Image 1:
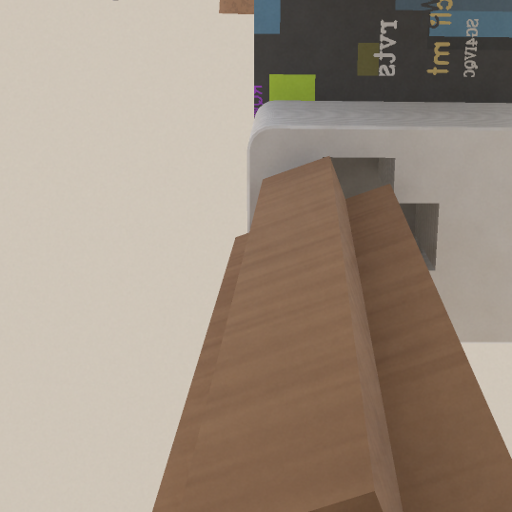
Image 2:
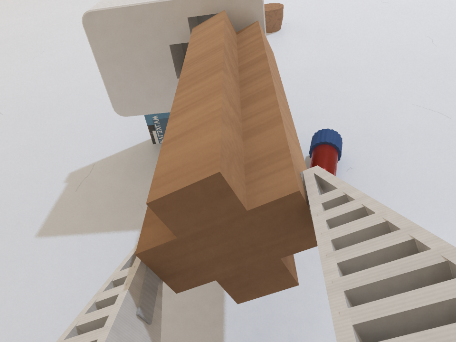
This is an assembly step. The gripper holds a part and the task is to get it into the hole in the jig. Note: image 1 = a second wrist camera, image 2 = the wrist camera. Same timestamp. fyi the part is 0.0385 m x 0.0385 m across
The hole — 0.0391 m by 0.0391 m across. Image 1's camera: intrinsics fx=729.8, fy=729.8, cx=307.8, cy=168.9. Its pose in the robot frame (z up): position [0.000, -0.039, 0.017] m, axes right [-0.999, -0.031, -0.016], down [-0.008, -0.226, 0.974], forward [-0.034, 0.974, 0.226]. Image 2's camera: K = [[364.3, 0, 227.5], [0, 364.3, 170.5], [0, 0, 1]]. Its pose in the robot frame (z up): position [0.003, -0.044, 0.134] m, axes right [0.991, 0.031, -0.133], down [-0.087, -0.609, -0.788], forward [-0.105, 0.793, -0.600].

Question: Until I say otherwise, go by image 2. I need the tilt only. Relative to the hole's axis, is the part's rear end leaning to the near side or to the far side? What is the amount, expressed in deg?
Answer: near side, 1°
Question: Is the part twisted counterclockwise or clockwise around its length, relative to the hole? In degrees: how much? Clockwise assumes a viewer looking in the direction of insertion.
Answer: counterclockwise, 21°
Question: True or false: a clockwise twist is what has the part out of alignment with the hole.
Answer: False
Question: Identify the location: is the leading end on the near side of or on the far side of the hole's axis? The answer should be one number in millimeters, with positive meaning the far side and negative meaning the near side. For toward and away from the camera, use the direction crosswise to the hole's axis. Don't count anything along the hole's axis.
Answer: -2.5
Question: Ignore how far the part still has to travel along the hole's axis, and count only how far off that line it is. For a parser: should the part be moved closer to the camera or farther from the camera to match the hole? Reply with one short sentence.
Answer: It should be moved farther from the camera.
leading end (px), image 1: [324, 242]
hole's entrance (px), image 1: [356, 237]
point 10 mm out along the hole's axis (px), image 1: [360, 250]
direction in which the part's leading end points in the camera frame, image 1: [0.00, -0.23, 0.97]
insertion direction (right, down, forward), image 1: [-0.03, -0.23, 0.97]
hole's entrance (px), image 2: [212, 57]
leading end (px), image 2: [228, 56]
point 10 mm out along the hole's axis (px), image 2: [211, 65]
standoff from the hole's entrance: 2.7 mm
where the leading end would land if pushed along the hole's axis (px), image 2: [229, 54]
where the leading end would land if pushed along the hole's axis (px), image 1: [323, 238]
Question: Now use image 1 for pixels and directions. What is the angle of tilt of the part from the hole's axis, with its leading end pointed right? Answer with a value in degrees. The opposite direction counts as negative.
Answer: 2
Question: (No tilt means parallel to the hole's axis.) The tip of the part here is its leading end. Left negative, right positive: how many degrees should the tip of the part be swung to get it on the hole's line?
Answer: -2°
